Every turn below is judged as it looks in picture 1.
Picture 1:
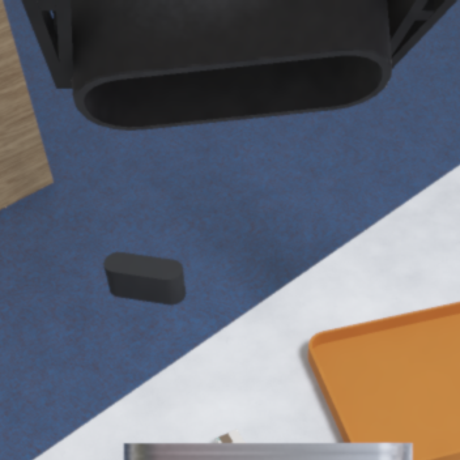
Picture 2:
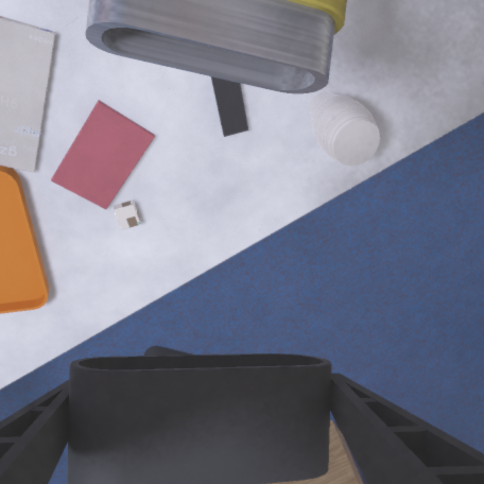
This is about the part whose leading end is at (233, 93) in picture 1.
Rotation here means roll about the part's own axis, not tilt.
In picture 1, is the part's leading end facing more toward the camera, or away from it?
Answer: toward

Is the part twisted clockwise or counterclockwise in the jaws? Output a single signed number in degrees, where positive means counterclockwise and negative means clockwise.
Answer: +17

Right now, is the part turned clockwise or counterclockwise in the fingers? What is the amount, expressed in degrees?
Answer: counterclockwise, 17 degrees
